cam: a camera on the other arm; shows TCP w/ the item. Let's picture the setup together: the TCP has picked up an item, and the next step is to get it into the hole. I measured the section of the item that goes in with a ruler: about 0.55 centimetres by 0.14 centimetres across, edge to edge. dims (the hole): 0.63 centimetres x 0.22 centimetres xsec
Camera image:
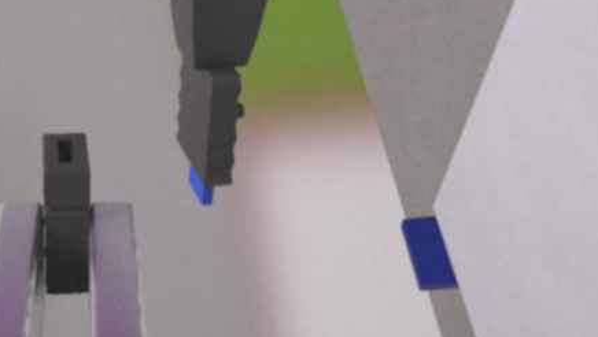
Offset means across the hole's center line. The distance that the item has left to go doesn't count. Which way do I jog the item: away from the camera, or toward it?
away
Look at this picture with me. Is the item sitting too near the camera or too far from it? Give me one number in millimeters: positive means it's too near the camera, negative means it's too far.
+13.8 mm
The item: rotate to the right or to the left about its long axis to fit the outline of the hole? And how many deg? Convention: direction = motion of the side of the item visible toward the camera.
7° left
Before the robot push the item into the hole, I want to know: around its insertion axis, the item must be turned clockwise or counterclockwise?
Clockwise
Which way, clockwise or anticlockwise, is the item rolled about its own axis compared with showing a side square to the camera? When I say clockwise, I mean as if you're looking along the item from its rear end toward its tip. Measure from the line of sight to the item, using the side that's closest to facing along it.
Anticlockwise
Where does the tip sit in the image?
(200, 193)
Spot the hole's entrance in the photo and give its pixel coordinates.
(65, 150)
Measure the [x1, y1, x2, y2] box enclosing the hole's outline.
[57, 139, 73, 162]
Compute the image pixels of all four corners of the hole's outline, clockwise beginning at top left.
(57, 139), (71, 139), (73, 162), (58, 162)
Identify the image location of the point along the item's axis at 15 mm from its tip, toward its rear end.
(208, 90)
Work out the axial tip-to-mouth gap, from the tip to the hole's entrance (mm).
3.1
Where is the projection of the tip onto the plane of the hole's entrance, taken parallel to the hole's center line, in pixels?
(198, 212)
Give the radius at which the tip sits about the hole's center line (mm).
23.4
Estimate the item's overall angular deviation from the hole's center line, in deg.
0
